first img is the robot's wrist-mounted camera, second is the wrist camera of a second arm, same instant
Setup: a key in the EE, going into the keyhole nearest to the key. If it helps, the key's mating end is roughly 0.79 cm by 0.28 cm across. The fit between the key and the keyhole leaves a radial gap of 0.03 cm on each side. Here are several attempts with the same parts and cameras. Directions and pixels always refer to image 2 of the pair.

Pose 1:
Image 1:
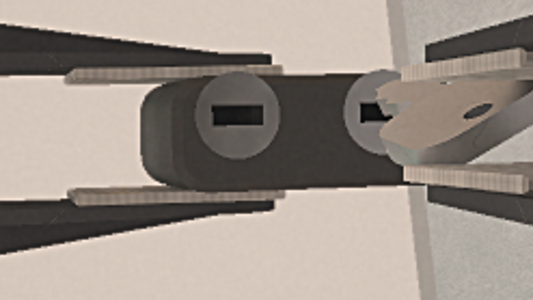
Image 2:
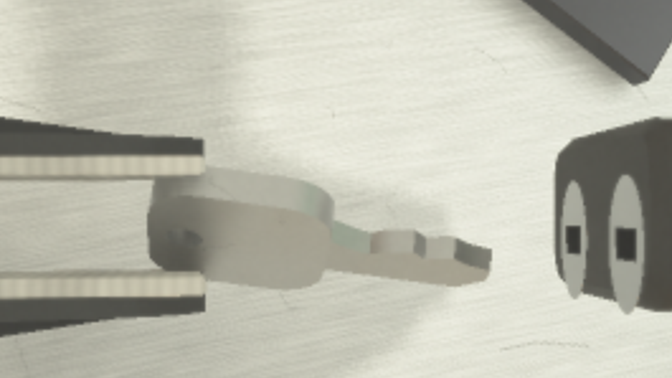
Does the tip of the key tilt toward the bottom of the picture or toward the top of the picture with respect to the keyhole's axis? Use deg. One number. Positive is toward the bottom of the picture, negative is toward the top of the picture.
+8.4
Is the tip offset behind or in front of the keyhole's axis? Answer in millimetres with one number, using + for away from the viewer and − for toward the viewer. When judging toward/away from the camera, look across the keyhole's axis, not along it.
-3.9
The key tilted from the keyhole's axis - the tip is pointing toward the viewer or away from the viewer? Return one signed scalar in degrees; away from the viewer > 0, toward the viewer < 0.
+0.9
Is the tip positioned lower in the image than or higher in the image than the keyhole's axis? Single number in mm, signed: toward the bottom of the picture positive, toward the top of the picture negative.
+2.8
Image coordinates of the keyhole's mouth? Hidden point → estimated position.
[573, 240]

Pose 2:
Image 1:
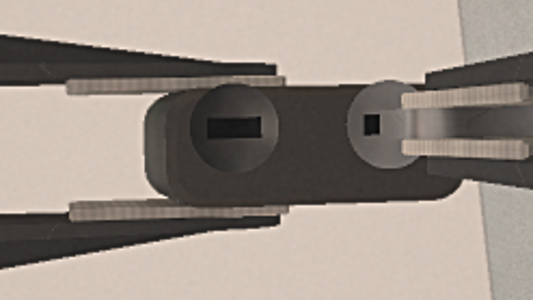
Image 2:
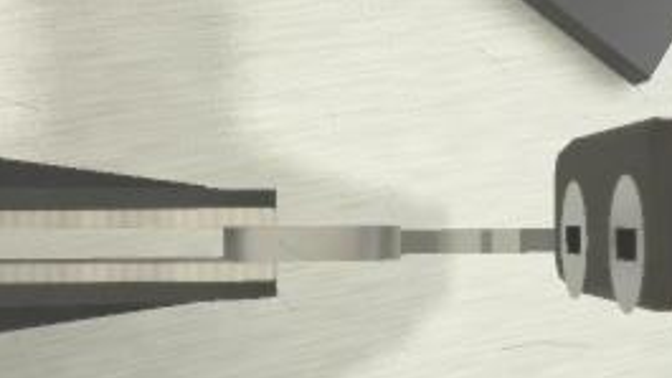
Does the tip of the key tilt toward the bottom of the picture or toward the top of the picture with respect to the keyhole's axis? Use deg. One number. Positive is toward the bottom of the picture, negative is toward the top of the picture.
0.0
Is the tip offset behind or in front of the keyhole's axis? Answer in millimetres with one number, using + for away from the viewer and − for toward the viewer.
0.0
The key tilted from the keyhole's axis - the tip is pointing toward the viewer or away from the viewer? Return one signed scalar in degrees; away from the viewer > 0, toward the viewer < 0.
0.0
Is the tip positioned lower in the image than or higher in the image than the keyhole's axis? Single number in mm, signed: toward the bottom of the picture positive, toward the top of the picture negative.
0.0
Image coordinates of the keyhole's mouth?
[573, 240]

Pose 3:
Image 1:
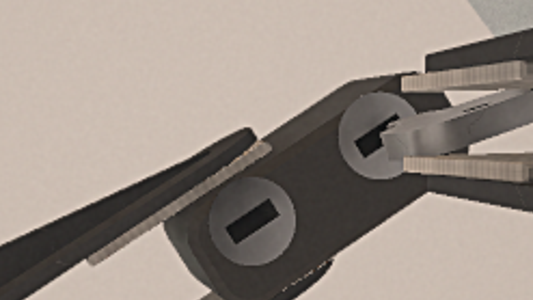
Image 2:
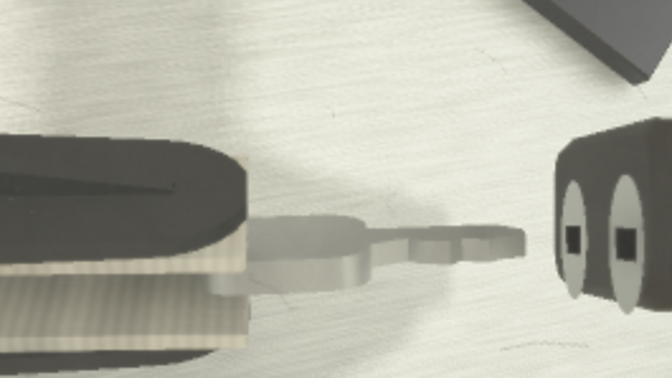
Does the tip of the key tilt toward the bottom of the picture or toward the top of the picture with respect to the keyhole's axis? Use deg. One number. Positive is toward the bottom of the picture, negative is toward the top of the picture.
-1.9
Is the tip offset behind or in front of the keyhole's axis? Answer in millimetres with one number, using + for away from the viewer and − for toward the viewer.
+1.4
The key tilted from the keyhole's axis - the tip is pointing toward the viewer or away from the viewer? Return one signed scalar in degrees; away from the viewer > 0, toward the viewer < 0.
0.0
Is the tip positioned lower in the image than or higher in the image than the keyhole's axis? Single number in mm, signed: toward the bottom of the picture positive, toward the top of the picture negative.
+0.2
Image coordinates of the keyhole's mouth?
[573, 240]

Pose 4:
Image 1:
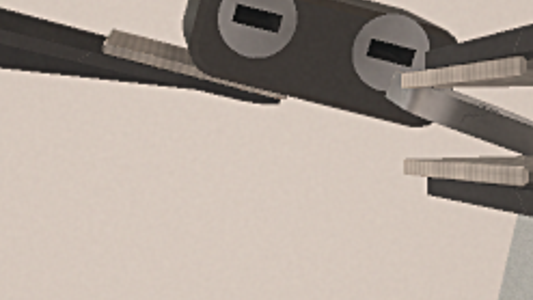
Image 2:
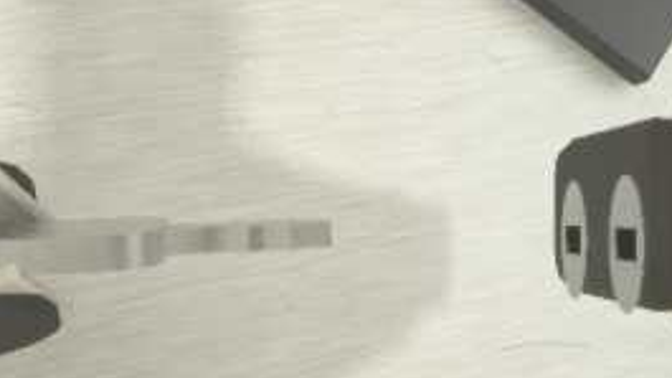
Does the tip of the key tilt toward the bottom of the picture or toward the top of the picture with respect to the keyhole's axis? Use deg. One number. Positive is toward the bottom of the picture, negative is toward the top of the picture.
-2.3
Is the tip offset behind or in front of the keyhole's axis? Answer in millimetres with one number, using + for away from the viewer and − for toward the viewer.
-2.1
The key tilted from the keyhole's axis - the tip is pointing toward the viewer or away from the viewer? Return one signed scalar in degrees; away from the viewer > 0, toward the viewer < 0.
+0.1
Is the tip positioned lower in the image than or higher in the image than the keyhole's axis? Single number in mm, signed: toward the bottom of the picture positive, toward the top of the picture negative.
-1.1
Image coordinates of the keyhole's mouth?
[573, 240]
